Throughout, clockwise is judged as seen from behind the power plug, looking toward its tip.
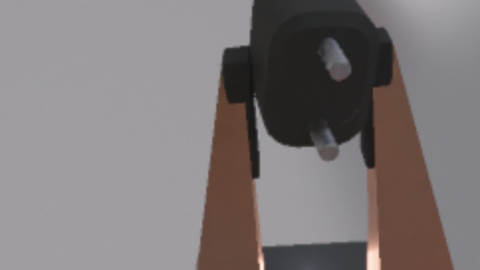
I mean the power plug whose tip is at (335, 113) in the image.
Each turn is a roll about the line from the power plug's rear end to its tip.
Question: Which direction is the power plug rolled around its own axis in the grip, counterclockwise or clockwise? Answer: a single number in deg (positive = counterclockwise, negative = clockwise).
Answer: 9
